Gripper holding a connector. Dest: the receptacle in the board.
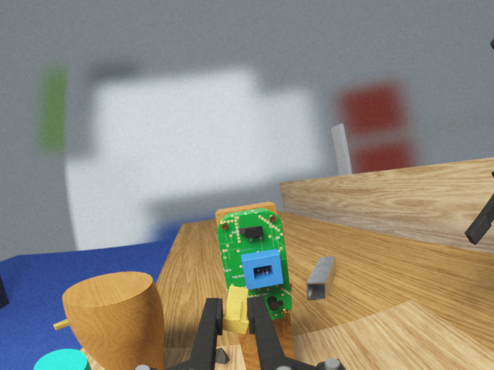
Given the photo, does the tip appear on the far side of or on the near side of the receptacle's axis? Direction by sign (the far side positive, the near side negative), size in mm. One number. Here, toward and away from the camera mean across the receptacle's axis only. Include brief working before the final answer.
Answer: Tip at (238, 292), receptacle at (263, 272)
Gap along the axis ≈ 7.1 mm
Pushed straight in, it lands at (237, 287)
Its miss has a component of 9.5 px to the far side
Scale that way ≈ 1.54 px/mm
Offset = 9.5 / 1.54 = 6.2 mm
Final answer: 6.2
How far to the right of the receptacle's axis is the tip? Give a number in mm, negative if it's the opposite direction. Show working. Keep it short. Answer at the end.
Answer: Tip at (238, 292), receptacle at (263, 272)
Gap along the axis ≈ 7.1 mm
Pushed straight in, it lands at (237, 287)
Its miss has a component of 27.7 px left
Scale that way ≈ 1.72 px/mm
Offset = 27.7 / 1.72 = 16.1 mm
Final answer: -16.1
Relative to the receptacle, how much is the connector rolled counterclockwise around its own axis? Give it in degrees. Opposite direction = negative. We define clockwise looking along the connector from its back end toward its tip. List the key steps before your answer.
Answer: Across its tip, its midline runs from (228, 290) to (247, 293)
Matched to the receptacle, that would run from (228, 292) to (247, 291)
So it's rolled about 21° clockwise
Final answer: -21
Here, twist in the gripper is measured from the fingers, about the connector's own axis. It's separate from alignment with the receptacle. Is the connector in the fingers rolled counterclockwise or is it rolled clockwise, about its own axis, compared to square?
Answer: Clockwise
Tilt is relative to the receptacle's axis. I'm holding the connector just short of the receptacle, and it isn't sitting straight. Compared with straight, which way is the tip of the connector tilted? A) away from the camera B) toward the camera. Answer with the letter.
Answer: B
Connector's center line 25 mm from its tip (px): (234, 322)
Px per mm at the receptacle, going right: 1.7
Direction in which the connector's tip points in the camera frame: [0.03, -0.20, 0.98]
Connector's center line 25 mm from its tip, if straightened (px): (239, 313)
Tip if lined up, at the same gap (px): (264, 277)
